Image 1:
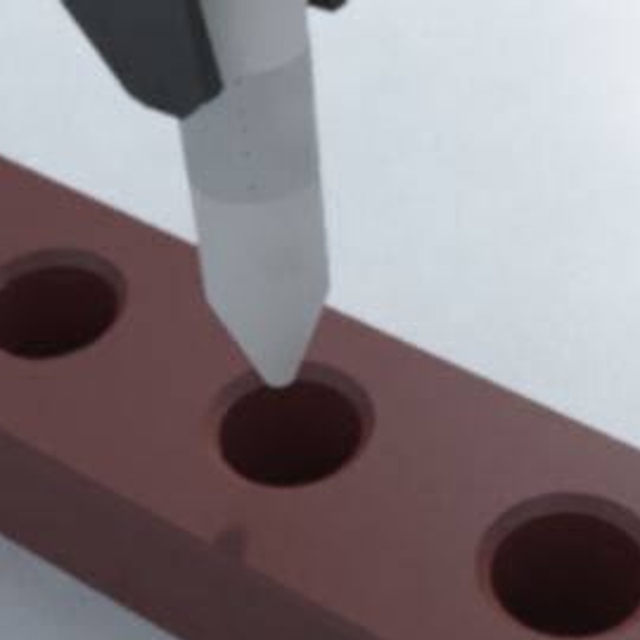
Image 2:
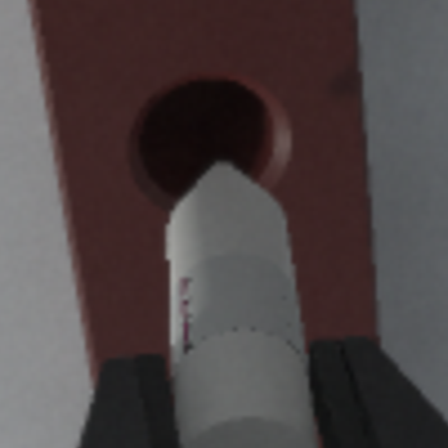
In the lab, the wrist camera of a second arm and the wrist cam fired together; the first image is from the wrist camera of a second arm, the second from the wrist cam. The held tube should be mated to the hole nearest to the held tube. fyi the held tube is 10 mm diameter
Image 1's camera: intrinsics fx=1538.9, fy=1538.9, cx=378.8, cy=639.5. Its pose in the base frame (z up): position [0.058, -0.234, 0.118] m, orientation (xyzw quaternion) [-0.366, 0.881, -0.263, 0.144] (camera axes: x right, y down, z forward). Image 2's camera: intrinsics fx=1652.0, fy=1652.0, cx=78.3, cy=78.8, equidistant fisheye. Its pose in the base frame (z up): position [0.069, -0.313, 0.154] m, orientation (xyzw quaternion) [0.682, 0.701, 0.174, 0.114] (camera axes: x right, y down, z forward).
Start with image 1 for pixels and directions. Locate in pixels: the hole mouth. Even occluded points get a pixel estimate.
(288, 423)
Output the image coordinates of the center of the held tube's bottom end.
(279, 376)
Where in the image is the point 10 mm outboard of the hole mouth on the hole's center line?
(274, 339)
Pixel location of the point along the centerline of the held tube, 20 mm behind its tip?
(253, 161)
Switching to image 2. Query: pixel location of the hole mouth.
(209, 147)
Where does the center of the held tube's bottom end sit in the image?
(222, 175)
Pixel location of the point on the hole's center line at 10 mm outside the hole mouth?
(226, 197)
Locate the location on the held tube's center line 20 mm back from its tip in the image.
(234, 309)
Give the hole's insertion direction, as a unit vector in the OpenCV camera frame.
[-0.08, -0.40, 0.91]
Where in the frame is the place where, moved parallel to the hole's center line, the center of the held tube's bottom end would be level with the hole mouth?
(212, 145)
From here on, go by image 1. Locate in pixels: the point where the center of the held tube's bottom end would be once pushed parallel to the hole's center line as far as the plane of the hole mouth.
(287, 425)
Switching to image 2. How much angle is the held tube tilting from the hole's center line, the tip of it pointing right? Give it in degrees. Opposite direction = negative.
7
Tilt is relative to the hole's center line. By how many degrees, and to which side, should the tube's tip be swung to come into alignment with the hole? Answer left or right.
7 degrees, left
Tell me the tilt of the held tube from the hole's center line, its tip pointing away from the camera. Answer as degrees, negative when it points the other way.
-3
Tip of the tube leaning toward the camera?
Yes
